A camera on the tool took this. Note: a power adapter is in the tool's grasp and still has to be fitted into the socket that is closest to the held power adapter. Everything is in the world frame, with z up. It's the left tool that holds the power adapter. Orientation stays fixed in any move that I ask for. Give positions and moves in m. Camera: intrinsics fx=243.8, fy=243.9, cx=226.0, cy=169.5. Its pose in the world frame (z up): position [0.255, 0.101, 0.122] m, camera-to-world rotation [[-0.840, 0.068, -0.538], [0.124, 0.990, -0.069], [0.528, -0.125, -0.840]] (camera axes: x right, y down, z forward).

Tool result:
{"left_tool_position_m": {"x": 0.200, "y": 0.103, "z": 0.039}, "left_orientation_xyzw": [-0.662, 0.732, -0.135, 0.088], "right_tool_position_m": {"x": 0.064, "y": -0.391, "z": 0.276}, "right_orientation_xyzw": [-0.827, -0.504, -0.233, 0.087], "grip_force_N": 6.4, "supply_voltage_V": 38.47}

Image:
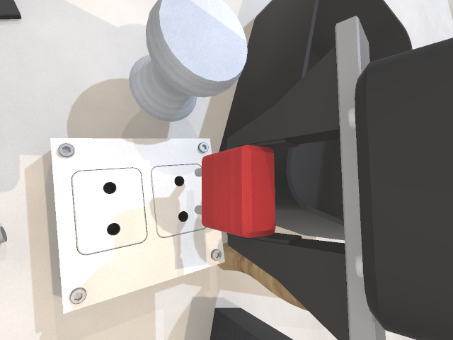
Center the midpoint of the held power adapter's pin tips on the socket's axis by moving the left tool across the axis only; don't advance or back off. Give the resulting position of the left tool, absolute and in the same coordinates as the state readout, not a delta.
{"x": 0.206, "y": 0.106, "z": 0.039}
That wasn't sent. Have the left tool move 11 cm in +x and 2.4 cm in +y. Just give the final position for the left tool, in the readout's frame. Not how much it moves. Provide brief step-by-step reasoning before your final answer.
Now at {"x": 0.200, "y": 0.103, "z": 0.039}
Move by {"x": 0.110, "y": 0.024, "z": 0.000}
x: 0.200 + 0.110 = 0.310
y: 0.103 + 0.024 = 0.127
z: 0.039 + 0.000 = 0.039
Answer: {"x": 0.310, "y": 0.127, "z": 0.039}
